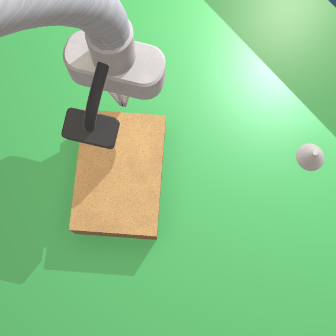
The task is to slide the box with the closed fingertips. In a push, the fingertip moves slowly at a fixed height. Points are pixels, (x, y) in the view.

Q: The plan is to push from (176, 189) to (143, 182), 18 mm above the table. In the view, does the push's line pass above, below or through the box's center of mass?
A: Through it

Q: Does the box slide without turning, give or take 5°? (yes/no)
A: yes
